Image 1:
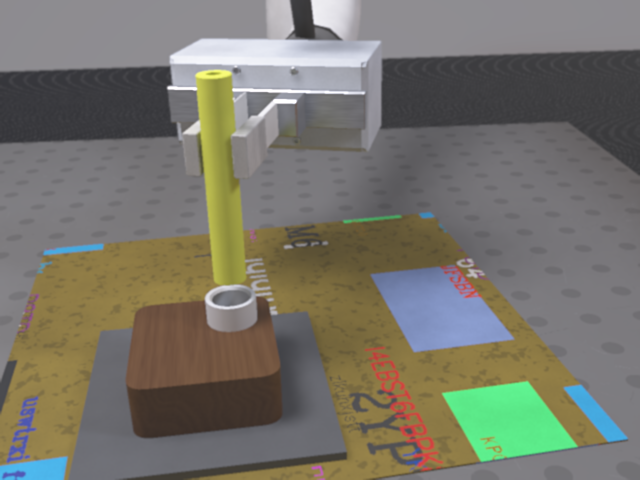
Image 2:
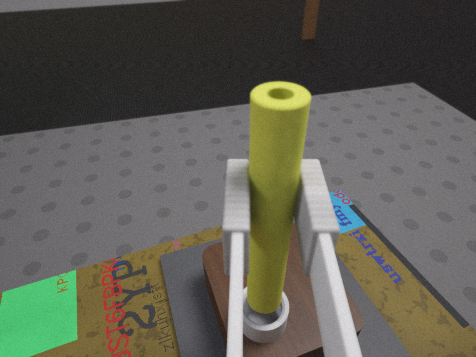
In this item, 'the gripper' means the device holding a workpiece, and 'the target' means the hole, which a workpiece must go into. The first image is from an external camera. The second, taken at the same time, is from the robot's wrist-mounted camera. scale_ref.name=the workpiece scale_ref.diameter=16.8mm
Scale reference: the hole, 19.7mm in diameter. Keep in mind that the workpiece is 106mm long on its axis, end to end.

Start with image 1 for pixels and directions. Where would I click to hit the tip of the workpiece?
[230, 278]
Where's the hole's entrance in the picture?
[230, 296]
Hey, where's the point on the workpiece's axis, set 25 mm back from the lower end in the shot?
[226, 234]
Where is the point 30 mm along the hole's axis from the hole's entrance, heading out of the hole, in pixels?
[226, 244]
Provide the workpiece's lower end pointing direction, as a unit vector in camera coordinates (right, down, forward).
[0.02, 0.91, 0.41]
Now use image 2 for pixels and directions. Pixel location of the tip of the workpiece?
[264, 297]
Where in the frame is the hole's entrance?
[263, 304]
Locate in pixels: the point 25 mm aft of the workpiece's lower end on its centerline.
[266, 266]
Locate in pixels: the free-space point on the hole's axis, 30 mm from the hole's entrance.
[265, 270]
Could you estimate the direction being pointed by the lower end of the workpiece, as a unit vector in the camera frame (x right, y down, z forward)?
[0.01, 0.77, 0.64]
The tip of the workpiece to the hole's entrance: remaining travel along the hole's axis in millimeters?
9.9 mm
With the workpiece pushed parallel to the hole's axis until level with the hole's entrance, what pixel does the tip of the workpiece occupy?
[263, 307]
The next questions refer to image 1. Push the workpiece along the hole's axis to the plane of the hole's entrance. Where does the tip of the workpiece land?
[231, 295]
